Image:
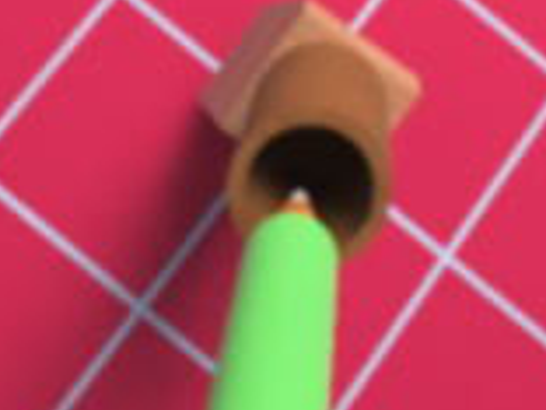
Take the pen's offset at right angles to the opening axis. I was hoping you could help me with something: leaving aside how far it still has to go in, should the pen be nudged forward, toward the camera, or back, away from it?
back
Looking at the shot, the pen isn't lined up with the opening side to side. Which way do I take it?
Right
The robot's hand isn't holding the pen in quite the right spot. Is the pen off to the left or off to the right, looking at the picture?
It's off to the left.
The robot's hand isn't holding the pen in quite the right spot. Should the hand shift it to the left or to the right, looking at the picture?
It should shift it to the right.
